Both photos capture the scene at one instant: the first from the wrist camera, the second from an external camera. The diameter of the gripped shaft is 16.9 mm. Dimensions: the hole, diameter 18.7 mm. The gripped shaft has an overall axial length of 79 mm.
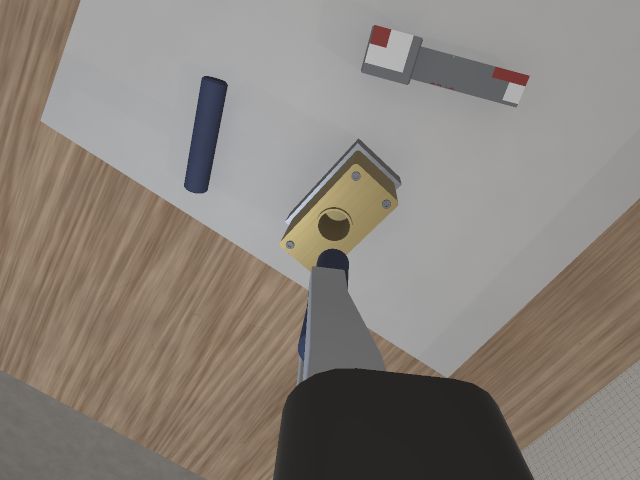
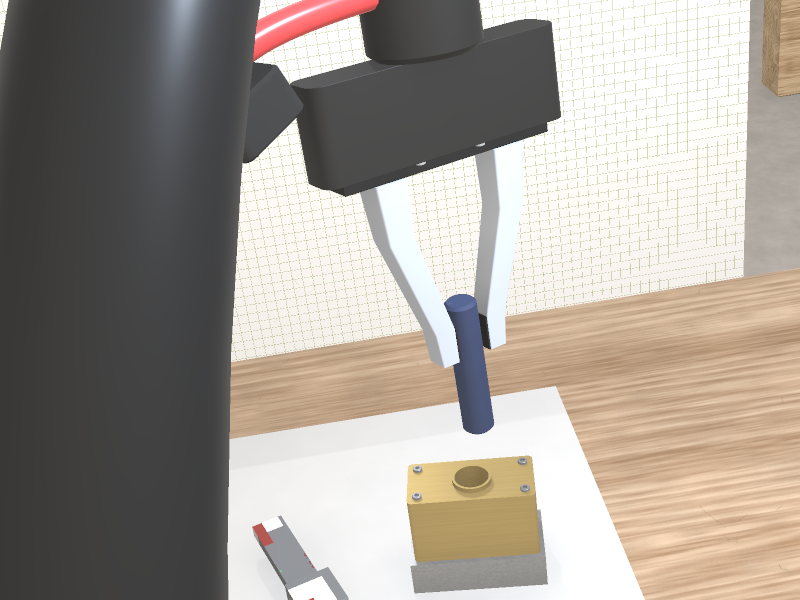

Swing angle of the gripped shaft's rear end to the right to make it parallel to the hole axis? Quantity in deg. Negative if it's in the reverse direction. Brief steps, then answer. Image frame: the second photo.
Tip at (478, 426)
50 mm back along its center line: (466, 348)
If it were straight, that would be at (470, 348)
The difference has a component of 3.8 px to the left
At about 1.93 px/mm, that's 3.8 / 1.93 = 2.0 mm
Its rear end leans asin(2.0 / 50) = 2° that way, so its tip points to the right
So: +2

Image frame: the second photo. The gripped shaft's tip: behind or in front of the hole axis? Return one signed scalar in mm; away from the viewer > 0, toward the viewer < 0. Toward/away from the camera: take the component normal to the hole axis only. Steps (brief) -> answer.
The second photo: tip at (478, 426), hole at (471, 476)
The first photo: tip at (333, 262), hole at (333, 226)
Let g be the gap along the axis, d the offset away from the second photo's camera, and s the offset to the right in the second photo
s ≈ 6.9 mm
In the second photo it looks 25.9 mm out along the axis: 0.79 g + 0.61 d = 25.9
In the first photo it looks 4.0 mm across the axis (right is positive): 0.89 d - 0.46 s = 4.0
Solving: g = 26.6 mm, d = 8.1 mm
So: +8.1

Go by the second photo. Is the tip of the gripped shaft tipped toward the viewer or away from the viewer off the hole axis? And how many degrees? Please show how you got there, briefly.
Tip at (478, 426)
50 mm back along its center line: (466, 348)
If it were straight, that would be at (470, 348)
The difference has a component of 0.2 px away from the viewer
At about 1.02 px/mm, that's 0.2 / 1.02 = 0.2 mm
Its rear end leans asin(0.2 / 50) = 0° that way
So: 0 deg
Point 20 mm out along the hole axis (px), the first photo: (330, 239)
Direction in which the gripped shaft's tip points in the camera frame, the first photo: [0.08, -0.36, 0.93]
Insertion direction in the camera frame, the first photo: [0.11, -0.38, 0.92]
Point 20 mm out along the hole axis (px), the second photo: (468, 446)
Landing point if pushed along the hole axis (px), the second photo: (483, 466)
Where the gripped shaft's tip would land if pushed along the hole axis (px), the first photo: (336, 242)
